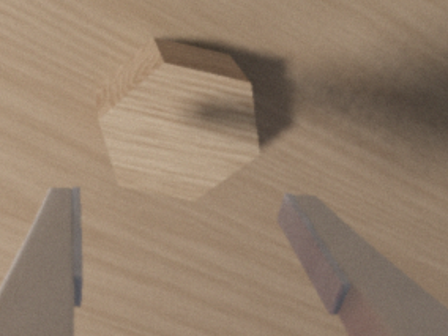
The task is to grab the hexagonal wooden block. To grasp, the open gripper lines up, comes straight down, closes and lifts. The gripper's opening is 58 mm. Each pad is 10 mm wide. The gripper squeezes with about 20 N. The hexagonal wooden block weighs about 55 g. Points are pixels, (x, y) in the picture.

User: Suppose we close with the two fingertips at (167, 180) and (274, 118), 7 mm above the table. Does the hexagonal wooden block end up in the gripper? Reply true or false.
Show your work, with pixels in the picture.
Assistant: Way in: clear.
The fingers overlap it by 21 mm from their tips.
They only catch its edge, so the first finger pushes it aside.
Answer: false
